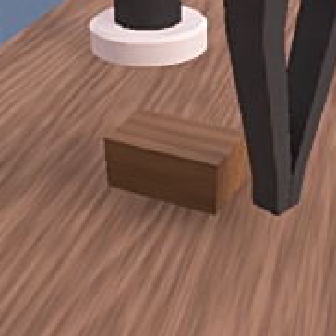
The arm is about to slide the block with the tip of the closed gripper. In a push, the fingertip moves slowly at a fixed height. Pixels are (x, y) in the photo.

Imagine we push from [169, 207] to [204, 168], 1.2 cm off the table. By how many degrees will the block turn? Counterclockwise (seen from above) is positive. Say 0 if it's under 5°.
39
